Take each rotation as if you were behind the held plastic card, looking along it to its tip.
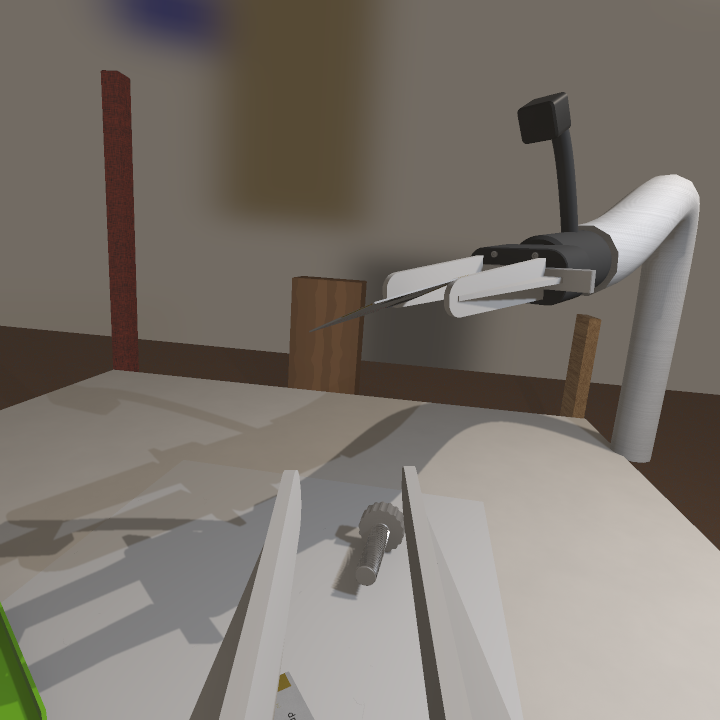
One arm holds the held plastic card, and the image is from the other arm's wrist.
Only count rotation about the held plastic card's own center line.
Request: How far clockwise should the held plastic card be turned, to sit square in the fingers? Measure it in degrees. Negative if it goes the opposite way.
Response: -23
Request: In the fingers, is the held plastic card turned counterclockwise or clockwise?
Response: Clockwise
